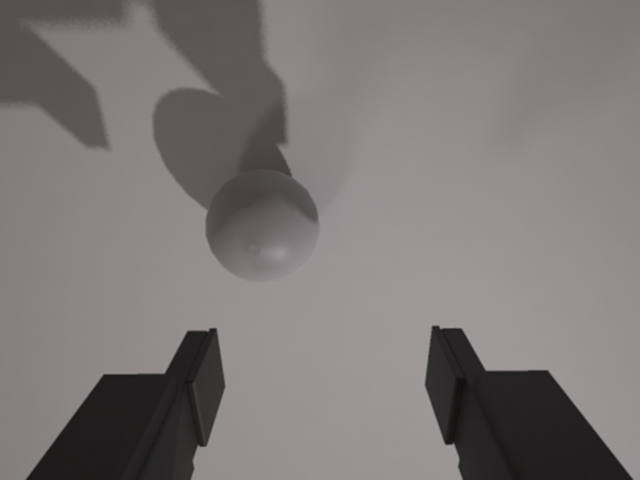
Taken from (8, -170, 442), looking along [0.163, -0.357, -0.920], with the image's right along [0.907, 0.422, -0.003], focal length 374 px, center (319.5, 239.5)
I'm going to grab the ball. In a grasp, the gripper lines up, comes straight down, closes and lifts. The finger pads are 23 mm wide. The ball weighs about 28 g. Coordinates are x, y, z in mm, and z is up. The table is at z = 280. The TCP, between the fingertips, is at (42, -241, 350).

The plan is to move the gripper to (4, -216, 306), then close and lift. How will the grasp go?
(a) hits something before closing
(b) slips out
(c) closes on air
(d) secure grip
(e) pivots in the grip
d
